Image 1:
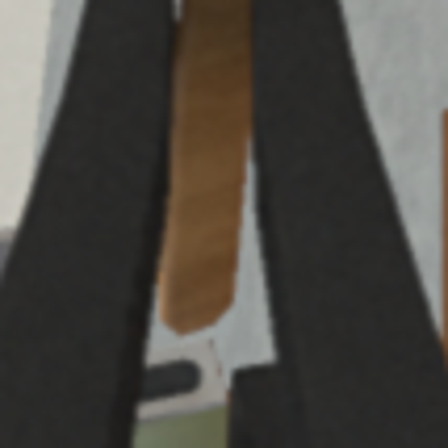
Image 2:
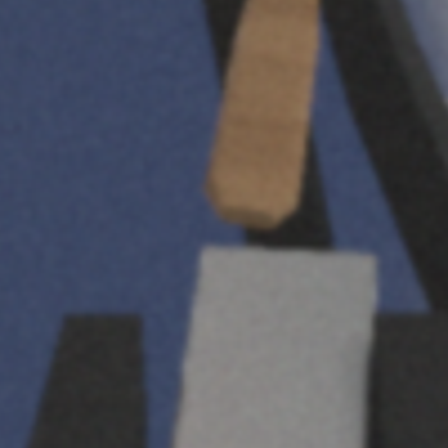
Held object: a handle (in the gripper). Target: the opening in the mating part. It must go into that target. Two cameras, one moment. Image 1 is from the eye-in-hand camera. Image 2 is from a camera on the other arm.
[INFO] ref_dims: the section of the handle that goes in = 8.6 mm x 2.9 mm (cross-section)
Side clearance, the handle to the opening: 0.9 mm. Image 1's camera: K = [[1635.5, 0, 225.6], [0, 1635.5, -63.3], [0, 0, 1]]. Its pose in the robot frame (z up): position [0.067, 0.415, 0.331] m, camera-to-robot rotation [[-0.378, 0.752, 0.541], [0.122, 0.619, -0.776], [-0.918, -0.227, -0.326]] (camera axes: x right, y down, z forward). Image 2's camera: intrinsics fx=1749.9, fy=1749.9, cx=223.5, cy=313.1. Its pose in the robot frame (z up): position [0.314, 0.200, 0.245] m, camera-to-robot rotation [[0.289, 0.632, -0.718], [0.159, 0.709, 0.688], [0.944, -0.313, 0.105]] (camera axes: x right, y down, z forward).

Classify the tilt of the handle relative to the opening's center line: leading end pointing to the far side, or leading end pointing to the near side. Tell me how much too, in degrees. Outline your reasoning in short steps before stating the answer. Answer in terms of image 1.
If it were straight, the handle would be seen about 34° from end-on
It's seen about 28° from end-on
Its tail end leans 34 - 28 = 6° to the near side, so its leading end points to the far side
Answer: far side, 6 degrees
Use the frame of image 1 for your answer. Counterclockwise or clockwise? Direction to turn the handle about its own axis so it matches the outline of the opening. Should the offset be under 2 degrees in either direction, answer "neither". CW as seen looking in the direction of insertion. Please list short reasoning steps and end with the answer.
Across its leading end, its midline runs from [173, 331] to [217, 316]
Matched to the opening, that would run from [173, 329] to [218, 319]
So it's rolled about 7° counterclockwise
Answer: clockwise
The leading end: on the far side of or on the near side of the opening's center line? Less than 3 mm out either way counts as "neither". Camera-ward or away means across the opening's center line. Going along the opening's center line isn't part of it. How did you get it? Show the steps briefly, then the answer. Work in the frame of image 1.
Leading end at [195, 324], opening at [158, 381]
Gap along the axis ≈ 9.1 mm
Pushed straight in, it lands at [195, 369]
Its miss has a component of 11.8 px to the far side
Scale that way ≈ 7.76 px/mm
Offset = 11.8 / 7.76 = 1.5 mm
Answer: neither
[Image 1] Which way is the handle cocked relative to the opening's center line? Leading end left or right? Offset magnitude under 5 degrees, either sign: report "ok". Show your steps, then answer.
Leading end at [195, 324]
50 mm back along its center line: [212, 47]
If it were straight, that would be at [199, 2]
The difference has a component of 12.2 px right
At about 11.4 px/mm, that's 12.2 / 11.4 = 1.1 mm
Its tail end leans asin(1.1 / 50) = 1° that way, so its leading end points left
Answer: ok
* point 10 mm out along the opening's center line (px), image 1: [157, 331]
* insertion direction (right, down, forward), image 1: [-0.02, 0.73, 0.68]
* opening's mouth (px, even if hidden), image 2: [289, 288]
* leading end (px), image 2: [247, 217]
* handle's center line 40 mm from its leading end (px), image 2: [279, 26]
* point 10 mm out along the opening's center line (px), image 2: [296, 217]
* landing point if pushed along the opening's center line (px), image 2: [238, 281]
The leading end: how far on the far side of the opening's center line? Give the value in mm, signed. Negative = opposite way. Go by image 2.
-0.1
